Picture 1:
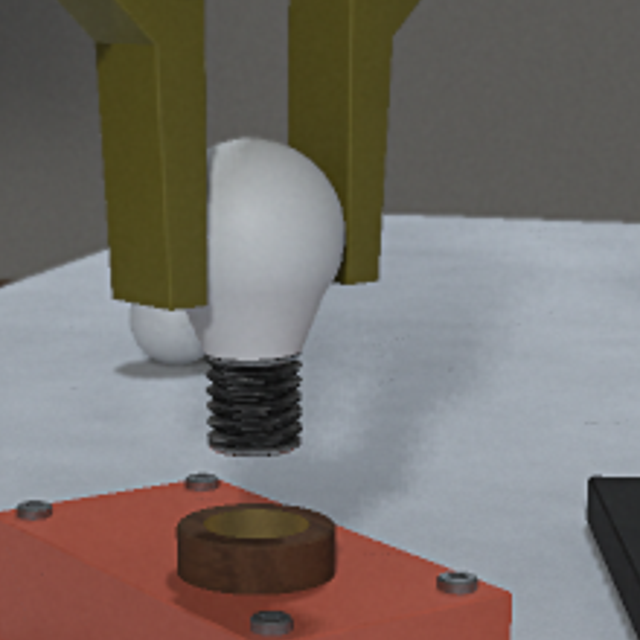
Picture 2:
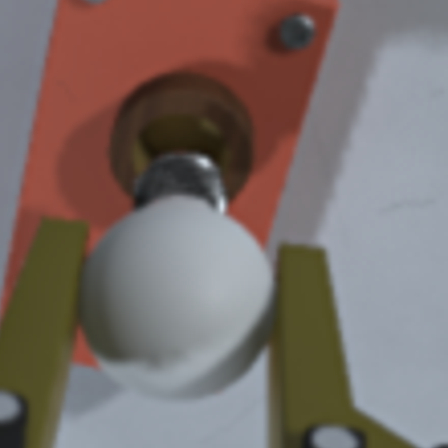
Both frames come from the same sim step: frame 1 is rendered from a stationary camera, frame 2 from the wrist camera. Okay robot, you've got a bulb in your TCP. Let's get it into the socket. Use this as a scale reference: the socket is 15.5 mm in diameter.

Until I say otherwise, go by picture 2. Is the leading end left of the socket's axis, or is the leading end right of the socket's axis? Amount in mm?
Right, 1 mm
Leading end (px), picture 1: (255,445)
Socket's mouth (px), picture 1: (256,523)
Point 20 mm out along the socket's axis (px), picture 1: (256,388)
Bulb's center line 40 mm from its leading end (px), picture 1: (248,162)
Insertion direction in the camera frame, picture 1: [0.00, 0.96, 0.29]
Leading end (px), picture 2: (180,191)
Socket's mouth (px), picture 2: (180,156)
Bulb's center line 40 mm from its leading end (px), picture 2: (175,346)
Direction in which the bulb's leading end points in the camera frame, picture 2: [-0.04, -0.53, 0.85]
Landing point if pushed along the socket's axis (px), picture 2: (184,155)
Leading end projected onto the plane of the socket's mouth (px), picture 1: (254,524)
